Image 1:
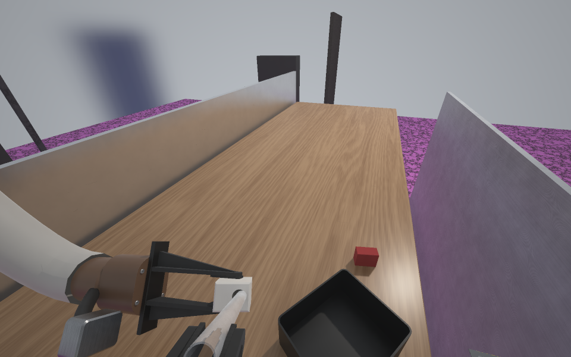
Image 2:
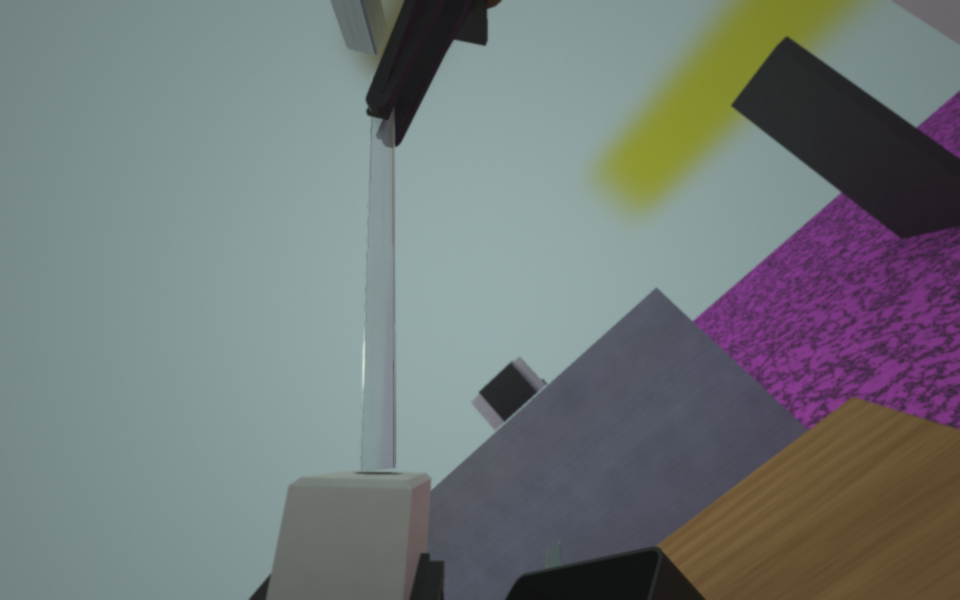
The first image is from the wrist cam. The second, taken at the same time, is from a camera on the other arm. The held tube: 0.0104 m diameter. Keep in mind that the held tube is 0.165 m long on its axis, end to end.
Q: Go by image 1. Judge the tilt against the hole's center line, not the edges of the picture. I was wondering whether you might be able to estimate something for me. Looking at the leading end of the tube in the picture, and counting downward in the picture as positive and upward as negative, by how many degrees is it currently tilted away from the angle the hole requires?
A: +7°

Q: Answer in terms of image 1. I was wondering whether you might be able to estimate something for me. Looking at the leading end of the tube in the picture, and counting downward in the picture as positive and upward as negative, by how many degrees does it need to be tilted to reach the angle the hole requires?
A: -7°

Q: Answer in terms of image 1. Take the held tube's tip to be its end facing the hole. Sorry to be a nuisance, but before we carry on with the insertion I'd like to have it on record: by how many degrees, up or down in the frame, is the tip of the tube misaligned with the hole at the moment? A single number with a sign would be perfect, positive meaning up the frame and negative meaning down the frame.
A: -7°

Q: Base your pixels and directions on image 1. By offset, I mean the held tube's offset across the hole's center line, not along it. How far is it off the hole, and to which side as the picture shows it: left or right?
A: 2.5 mm to the right

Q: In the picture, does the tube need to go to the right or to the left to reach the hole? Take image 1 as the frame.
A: It needs to go to the left.

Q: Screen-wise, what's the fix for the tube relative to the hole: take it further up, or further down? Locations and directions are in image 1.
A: Take it further down on the screen.

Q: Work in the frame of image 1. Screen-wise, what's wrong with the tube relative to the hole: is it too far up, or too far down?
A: It's too far up on the screen.
